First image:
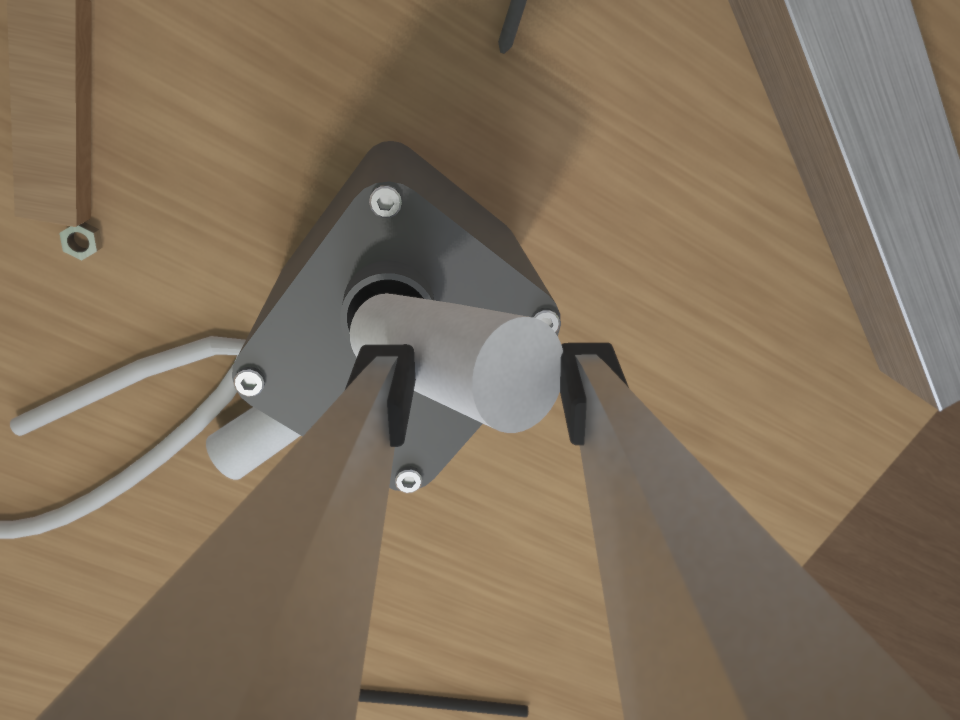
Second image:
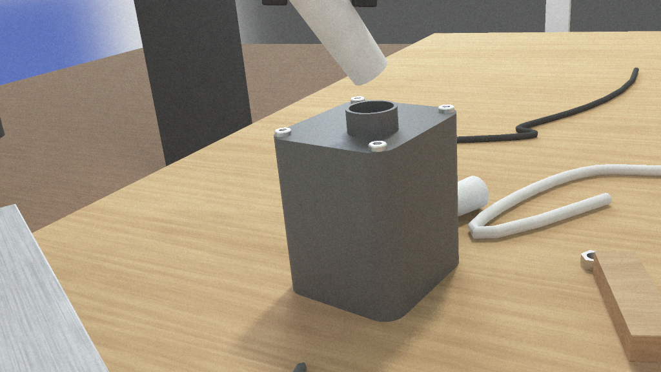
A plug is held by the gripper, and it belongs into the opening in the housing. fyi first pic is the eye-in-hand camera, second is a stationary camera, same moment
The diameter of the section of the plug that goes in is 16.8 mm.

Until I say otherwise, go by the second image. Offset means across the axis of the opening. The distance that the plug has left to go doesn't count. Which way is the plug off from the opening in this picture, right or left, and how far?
Right, 0.6 mm
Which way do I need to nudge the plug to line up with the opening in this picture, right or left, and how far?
Left, 0.6 mm
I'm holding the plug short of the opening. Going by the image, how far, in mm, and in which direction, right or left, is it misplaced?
0.6 mm, right
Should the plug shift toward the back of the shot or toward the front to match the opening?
Toward the back
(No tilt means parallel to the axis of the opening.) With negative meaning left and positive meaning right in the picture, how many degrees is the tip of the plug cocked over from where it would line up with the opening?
29°
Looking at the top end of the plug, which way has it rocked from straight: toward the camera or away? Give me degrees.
Toward the camera, 12°
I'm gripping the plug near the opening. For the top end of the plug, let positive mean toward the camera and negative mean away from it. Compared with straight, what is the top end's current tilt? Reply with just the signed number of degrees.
12
